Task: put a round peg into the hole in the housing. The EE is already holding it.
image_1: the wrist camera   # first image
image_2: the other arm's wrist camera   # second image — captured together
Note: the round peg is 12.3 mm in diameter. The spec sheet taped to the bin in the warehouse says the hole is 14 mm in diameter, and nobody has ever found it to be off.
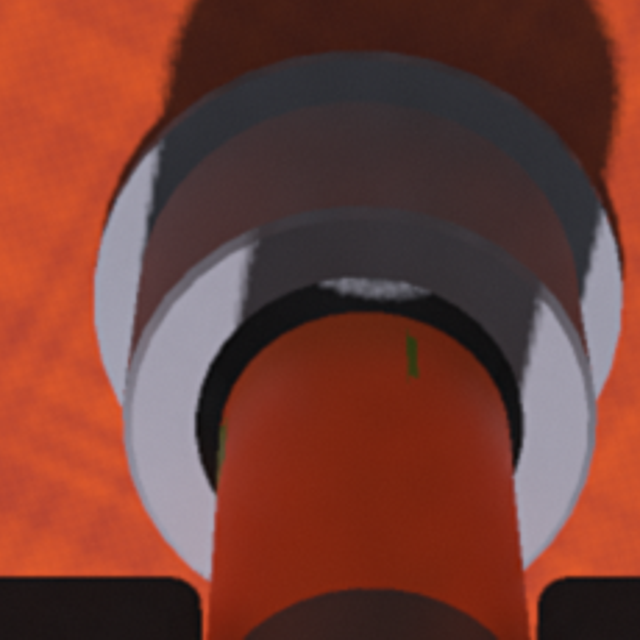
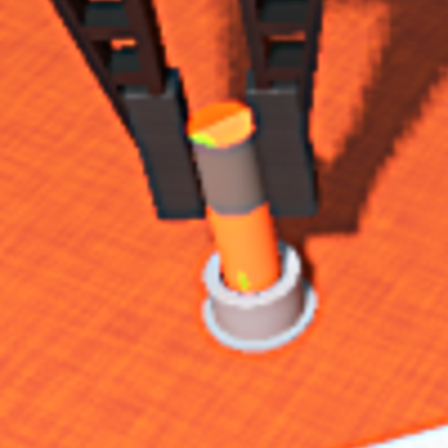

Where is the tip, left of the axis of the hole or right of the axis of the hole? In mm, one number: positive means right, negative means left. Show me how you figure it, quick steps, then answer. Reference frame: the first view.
Tip at (364, 443), hole at (359, 427)
Gap along the axis ≈ 0.2 mm
Pushed straight in, it lands at (364, 441)
Its miss has a component of 4.7 px right
Scale that way ≈ 23.57 px/mm
Offset = 4.7 / 23.57 = 0.2 mm
Final answer: 0.2
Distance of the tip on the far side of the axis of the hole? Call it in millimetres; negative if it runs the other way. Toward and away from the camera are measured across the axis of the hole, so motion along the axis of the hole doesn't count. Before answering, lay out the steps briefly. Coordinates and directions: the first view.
The first view: tip at (364, 443), hole at (359, 427)
The second view: tip at (252, 270), hole at (252, 269)
Let g be the gap along the axis, d the offset away from the first view's camera, and s the offset to the right in the first view
s ≈ 0.2 mm
In the first view it looks 0.7 mm out along the axis: 0.47 g + 0.88 d = 0.7
In the second view it looks -0.4 mm out along the axis: 0.69 g - 0.71 d - 0.15 s = -0.4
Solving: g = 0.2 mm, d = 0.7 mm
Final answer: 0.7
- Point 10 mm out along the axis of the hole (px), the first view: (361, 548)
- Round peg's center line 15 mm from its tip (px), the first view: (368, 633)
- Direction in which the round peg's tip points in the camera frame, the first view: [0.00, -0.32, 0.95]
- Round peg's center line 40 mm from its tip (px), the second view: (222, 127)
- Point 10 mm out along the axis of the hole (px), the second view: (245, 236)
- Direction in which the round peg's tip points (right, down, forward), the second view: [0.00, 0.66, 0.75]
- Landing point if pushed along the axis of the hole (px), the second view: (252, 271)
